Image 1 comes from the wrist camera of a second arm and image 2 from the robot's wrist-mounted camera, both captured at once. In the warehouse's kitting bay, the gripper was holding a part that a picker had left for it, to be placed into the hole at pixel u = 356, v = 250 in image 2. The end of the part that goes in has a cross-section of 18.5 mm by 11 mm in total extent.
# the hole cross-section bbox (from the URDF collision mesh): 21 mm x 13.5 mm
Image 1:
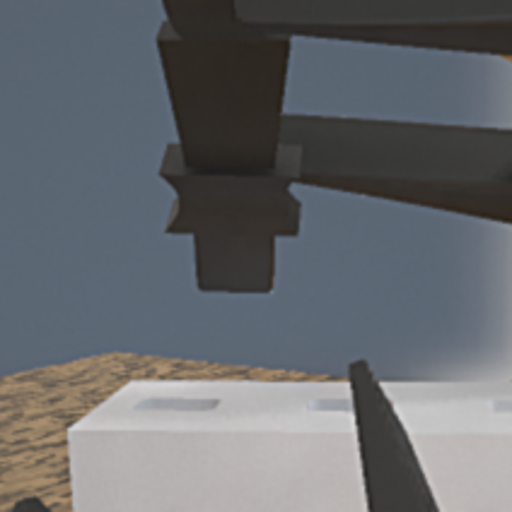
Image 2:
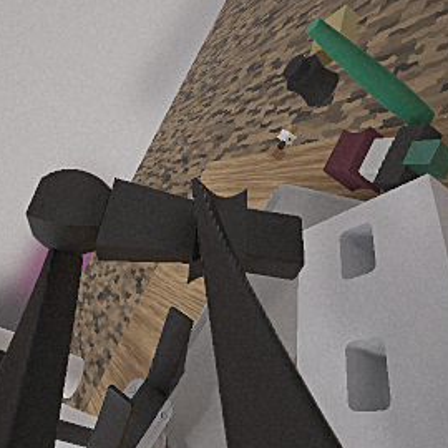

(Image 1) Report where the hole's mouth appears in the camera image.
(177, 404)
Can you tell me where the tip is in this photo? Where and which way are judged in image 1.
(236, 280)
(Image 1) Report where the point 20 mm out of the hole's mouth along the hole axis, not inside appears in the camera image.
(173, 325)
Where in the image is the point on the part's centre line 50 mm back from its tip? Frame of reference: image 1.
(228, 83)
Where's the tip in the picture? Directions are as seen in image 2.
(297, 248)
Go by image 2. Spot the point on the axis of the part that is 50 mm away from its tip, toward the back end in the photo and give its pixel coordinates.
(140, 223)
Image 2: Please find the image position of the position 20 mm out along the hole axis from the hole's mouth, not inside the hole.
(317, 225)
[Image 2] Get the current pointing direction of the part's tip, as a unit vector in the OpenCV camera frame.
[0.99, 0.15, -0.07]
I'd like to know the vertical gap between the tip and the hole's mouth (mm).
31 mm
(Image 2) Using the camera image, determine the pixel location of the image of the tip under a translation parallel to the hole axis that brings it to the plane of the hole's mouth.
(363, 289)
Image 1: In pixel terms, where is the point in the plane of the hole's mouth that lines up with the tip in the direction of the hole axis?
(240, 403)
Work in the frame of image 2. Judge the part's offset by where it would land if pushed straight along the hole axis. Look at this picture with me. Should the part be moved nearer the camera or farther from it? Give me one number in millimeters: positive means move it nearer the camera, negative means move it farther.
-13 mm
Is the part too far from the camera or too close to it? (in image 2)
Too close to the camera, by 13 mm.
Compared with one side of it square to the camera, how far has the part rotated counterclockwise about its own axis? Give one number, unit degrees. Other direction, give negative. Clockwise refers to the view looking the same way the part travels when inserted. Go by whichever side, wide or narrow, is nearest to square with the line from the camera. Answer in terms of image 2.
35
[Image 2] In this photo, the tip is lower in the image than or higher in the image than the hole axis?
Lower
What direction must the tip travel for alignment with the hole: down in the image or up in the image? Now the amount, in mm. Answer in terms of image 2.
Up, 10 mm
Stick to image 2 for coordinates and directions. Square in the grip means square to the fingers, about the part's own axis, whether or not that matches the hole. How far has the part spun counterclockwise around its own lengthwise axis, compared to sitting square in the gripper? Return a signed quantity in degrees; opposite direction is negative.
-25
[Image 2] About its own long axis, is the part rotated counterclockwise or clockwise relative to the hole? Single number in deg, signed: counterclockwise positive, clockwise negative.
2
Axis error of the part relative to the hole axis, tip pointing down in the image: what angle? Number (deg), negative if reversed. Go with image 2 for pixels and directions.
-24
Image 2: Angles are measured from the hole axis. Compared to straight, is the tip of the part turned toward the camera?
Yes
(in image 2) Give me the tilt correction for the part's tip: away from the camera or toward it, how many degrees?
Away from the camera, 19°
